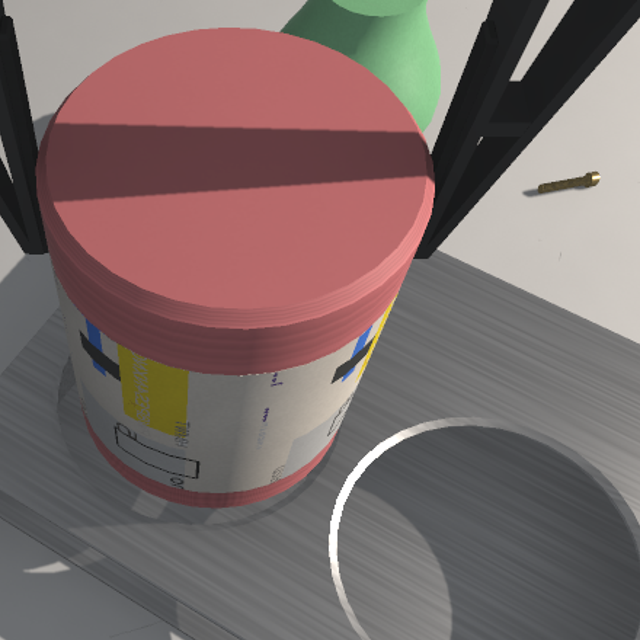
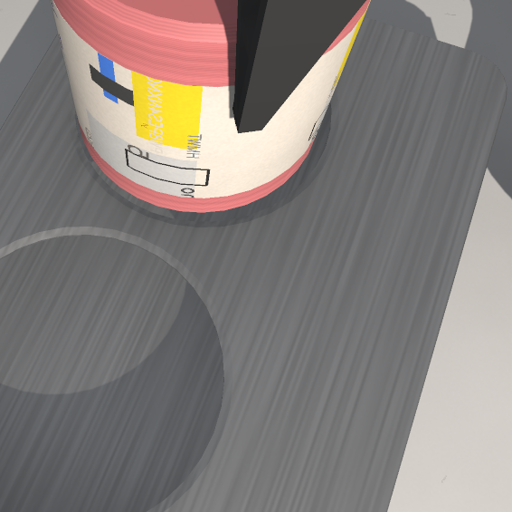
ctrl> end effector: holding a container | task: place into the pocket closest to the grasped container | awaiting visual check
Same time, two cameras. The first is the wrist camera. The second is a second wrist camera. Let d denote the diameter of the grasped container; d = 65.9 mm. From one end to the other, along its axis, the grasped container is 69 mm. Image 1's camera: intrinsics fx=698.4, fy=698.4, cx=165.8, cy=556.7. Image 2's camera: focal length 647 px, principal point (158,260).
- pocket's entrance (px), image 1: (196,395)
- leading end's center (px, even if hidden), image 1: (211,393)
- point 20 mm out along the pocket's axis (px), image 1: (199,347)
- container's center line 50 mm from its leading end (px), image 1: (226,242)
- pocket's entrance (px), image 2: (202,103)
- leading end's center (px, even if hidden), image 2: (197,106)
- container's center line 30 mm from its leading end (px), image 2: (203,32)
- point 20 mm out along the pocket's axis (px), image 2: (206,57)
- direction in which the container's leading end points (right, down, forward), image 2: [0.01, 0.35, 0.94]
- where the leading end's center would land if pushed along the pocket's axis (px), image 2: (197,115)
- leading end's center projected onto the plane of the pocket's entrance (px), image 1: (210,402)
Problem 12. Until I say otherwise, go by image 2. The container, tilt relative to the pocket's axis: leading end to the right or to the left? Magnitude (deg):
0°
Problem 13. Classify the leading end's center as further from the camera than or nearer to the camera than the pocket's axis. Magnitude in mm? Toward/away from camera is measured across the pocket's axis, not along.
nearer, 4.1 mm
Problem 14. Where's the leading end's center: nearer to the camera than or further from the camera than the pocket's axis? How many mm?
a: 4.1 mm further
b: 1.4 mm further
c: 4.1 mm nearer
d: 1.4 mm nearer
c
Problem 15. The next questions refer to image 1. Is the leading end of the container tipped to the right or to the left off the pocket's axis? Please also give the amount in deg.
0°
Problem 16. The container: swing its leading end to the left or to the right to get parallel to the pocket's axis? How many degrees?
0°
